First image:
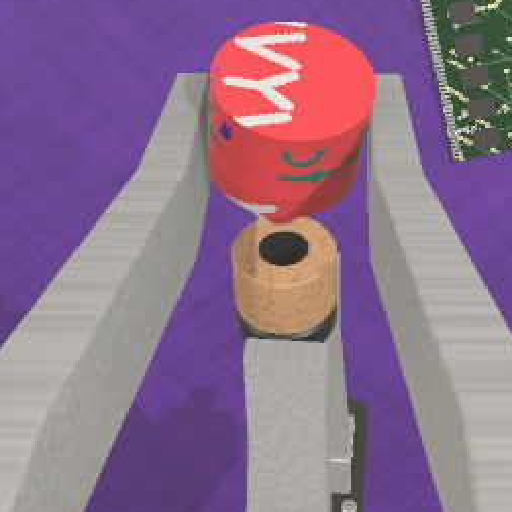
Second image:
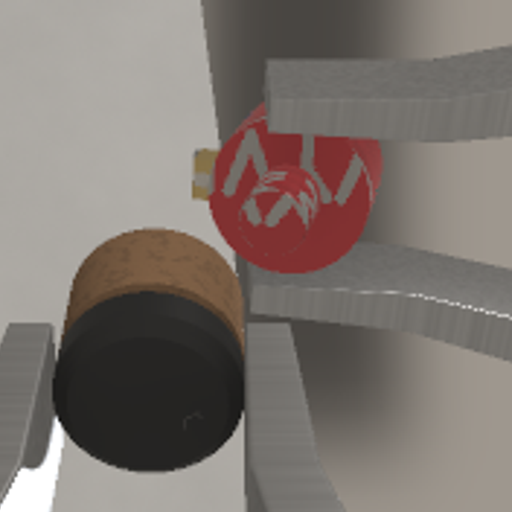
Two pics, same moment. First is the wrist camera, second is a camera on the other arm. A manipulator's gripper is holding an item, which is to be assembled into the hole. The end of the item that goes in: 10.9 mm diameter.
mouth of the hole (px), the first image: (283, 247)
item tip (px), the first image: (277, 202)
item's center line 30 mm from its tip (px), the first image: (292, 94)
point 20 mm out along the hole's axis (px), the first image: (280, 177)
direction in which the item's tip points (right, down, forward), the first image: [-0.13, 0.68, 0.72]
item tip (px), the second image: (273, 223)
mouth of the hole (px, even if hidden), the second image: (156, 303)
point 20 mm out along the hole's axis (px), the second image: (162, 235)
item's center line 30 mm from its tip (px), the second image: (303, 170)
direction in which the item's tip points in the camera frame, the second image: [-0.21, 0.38, -0.90]
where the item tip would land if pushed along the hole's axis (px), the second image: (280, 314)
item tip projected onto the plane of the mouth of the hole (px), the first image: (281, 304)

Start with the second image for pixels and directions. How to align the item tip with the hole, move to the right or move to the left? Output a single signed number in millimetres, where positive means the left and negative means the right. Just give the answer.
16.8

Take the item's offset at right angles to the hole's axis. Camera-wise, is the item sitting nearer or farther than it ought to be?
farther

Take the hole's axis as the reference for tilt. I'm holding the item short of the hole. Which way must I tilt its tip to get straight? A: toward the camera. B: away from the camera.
B

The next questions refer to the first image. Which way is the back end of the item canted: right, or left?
It's canted right.

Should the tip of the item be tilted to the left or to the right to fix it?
The tip should be tilted to the right.
